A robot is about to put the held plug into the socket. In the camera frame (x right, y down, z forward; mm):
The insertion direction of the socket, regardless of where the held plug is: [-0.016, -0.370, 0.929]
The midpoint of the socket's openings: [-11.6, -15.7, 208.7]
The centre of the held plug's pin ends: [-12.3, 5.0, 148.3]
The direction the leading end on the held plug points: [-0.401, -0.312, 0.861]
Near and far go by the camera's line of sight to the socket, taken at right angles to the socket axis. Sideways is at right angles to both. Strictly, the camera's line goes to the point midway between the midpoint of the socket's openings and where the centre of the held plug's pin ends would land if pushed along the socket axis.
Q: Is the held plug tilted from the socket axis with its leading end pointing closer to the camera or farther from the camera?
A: Farther
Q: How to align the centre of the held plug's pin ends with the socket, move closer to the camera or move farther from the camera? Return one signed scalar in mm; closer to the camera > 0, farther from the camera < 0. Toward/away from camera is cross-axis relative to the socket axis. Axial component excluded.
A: -2.8
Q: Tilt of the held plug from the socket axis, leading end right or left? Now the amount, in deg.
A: 22° left
